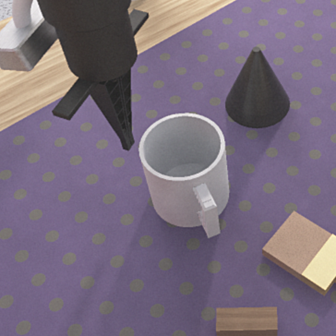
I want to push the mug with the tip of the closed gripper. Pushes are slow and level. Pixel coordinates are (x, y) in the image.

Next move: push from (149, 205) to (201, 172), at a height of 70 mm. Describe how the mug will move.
It slides, and turns counterclockwise by about 30° (seen from above).
